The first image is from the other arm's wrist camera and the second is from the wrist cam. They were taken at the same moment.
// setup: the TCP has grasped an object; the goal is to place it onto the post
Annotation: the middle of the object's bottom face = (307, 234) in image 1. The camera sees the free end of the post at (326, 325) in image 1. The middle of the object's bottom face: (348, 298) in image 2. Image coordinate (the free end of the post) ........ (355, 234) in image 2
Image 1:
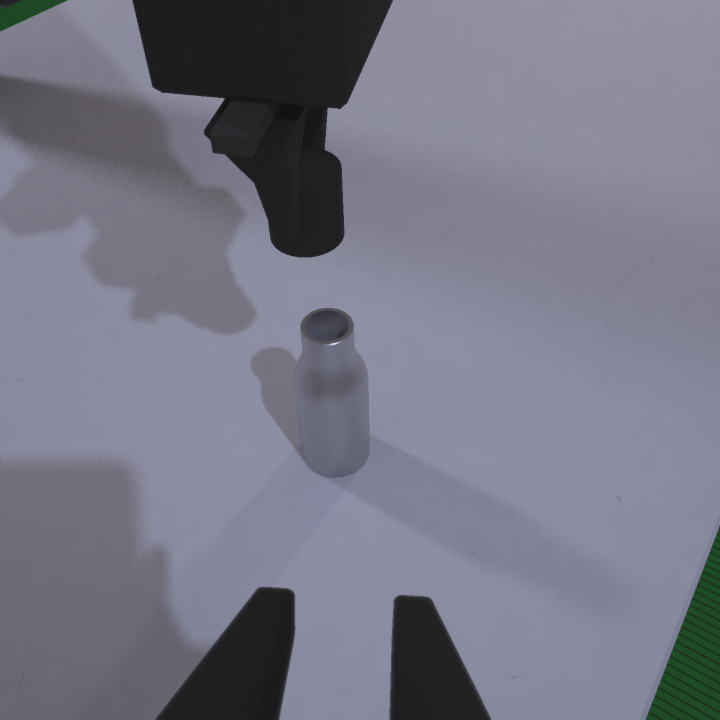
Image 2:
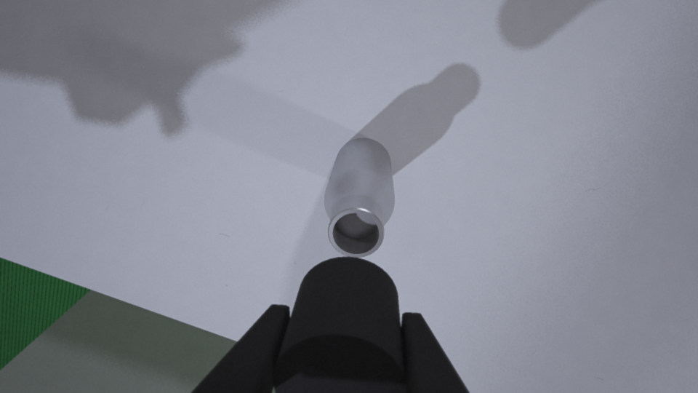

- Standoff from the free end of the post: 42.5 mm
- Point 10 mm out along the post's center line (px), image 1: (325, 306)
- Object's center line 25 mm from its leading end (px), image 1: (301, 171)
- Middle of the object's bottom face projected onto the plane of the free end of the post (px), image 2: (356, 222)
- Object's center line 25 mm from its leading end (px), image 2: (339, 381)
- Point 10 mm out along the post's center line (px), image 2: (354, 248)
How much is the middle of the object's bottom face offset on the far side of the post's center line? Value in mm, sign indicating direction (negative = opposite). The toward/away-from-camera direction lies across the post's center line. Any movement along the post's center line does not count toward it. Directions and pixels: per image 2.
-4.7
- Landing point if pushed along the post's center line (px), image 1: (315, 323)
